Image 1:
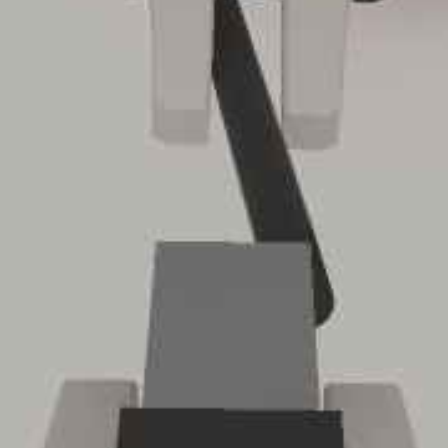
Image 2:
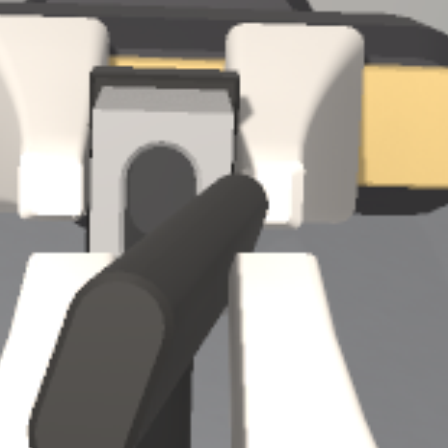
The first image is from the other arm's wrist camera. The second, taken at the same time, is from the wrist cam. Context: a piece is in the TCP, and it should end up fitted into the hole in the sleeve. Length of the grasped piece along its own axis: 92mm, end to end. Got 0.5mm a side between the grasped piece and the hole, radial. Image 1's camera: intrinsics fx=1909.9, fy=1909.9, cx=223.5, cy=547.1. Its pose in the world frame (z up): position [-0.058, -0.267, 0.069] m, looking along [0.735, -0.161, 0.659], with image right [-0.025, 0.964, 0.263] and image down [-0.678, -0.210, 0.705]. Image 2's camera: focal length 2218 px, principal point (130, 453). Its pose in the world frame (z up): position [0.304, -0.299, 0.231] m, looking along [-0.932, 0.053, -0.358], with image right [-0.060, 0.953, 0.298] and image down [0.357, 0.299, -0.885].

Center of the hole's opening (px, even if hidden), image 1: (231, 340)
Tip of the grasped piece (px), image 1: (296, 278)
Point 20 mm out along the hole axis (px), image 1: (233, 245)
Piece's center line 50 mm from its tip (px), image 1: (246, 105)
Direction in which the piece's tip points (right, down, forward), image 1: [0.09, 0.54, -0.84]
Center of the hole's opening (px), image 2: (159, 213)
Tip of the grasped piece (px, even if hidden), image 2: (225, 236)
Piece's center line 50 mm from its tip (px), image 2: (173, 295)
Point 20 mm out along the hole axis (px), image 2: (158, 241)
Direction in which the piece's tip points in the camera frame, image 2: [0.12, -0.18, 0.98]
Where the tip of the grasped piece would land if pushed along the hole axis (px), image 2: (222, 219)
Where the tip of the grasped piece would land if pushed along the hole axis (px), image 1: (299, 338)
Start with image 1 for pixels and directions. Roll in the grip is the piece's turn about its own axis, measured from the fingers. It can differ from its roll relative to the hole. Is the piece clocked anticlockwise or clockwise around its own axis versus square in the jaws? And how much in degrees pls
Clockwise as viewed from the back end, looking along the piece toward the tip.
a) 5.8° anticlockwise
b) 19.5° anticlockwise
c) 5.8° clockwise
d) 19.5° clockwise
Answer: d
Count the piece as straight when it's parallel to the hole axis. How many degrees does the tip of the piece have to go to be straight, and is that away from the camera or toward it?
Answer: 2.6°, away from the camera
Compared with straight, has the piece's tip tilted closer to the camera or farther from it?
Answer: Closer to the camera.
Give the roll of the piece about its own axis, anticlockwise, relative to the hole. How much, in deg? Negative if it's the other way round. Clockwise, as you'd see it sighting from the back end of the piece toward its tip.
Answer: -17.6
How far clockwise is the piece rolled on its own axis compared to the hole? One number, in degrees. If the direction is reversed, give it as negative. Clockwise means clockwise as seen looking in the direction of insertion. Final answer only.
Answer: 17.6
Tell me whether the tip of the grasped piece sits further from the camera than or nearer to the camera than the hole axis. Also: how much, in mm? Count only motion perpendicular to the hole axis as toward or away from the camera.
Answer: 0 mm
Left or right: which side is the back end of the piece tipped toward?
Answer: Left
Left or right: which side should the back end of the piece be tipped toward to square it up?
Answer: Right
